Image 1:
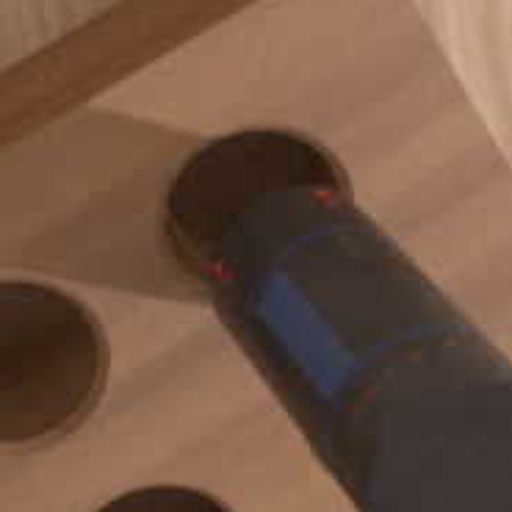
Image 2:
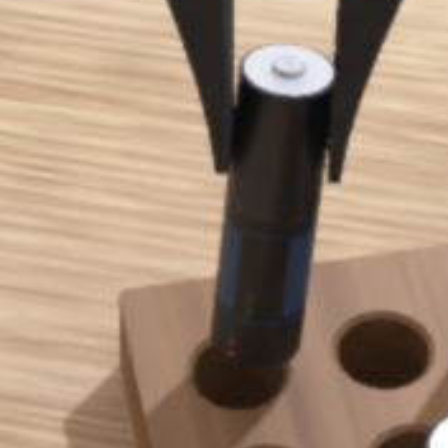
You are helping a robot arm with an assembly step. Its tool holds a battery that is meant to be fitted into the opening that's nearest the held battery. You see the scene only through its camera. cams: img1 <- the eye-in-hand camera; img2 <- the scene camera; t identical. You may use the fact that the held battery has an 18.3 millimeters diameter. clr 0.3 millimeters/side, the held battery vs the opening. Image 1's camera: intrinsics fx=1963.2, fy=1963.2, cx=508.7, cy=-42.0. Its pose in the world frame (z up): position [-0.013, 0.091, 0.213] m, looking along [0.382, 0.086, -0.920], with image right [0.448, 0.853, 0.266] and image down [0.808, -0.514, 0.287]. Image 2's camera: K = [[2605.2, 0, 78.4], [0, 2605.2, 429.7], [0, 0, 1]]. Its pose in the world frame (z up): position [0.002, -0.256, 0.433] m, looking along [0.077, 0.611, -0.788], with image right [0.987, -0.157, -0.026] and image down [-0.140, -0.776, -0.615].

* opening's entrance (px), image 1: x=256, y=216
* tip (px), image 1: x=292, y=266
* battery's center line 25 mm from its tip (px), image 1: x=388, y=379
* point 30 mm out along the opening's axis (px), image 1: x=304, y=351
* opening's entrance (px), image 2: x=238, y=370
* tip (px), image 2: x=255, y=340
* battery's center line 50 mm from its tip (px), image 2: x=280, y=136
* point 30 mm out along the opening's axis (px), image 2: x=242, y=272
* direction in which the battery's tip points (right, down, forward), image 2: [-0.05, 0.74, 0.67]
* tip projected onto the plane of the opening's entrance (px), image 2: x=254, y=364
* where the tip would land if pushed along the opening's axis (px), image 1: x=281, y=235
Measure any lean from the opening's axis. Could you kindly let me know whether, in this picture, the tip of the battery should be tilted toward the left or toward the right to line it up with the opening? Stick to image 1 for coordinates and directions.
The tip should be tilted toward the right.
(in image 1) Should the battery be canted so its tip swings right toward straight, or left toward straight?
Right
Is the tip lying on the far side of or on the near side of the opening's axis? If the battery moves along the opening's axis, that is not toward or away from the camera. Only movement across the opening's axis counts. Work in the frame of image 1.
far side
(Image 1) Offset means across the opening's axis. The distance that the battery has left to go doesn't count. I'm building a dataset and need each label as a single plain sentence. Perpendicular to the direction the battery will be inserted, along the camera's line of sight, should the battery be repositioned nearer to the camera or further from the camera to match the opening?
It should be repositioned nearer to the camera.
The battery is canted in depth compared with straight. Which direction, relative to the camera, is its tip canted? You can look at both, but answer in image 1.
Toward the camera
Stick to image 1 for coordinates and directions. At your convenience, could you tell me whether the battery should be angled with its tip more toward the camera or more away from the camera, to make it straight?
Away
